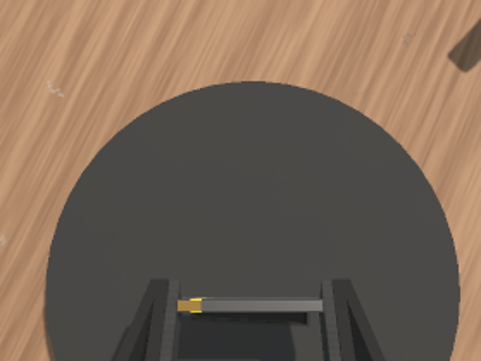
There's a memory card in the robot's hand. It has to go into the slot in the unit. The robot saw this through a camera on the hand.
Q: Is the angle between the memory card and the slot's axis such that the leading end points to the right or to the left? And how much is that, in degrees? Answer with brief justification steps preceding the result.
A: Leading end at (251, 302)
30 mm back along its center line: (250, 305)
If it were straight, that would be at (251, 308)
The difference has a component of 0.9 px to the left
At about 6.05 px/mm, that's 0.9 / 6.05 = 0.1 mm
Its rear end leans asin(0.1 / 30) = 0° that way
Answer: 0°
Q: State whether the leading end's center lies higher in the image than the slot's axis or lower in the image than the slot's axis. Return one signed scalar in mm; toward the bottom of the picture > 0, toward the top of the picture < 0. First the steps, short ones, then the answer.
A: Leading end at (251, 302), slot at (249, 315)
Gap along the axis ≈ 15.9 mm
Pushed straight in, it lands at (251, 300)
Its miss has a component of 14.6 px toward the top of the picture
Scale that way ≈ 4.77 px/mm
Offset = 14.6 / 4.77 = 3.1 mm
Answer: -3.1
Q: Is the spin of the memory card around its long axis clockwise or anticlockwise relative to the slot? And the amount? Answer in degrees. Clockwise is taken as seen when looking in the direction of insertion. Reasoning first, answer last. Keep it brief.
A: Across its leading end, its midline runs from (190, 302) to (311, 302)
Matched to the slot, that would run from (190, 300) to (311, 305)
So it's rolled about 3° anticlockwise
Answer: anticlockwise, 3°
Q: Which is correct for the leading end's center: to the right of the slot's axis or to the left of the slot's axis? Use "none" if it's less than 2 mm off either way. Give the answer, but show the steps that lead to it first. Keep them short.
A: Leading end at (251, 302), slot at (249, 315)
Gap along the axis ≈ 15.9 mm
Pushed straight in, it lands at (251, 300)
Its miss has a component of 1.1 px to the right
Scale that way ≈ 4.62 px/mm
Offset = 1.1 / 4.62 = 0.2 mm
Answer: none
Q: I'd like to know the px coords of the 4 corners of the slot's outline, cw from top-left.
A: (193, 305), (307, 311), (306, 324), (192, 319)
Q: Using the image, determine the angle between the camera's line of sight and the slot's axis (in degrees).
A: 3°
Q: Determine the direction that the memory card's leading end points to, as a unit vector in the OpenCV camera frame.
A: [0.01, 0.22, 0.98]
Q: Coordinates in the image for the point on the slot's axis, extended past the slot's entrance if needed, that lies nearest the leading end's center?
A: (249, 318)
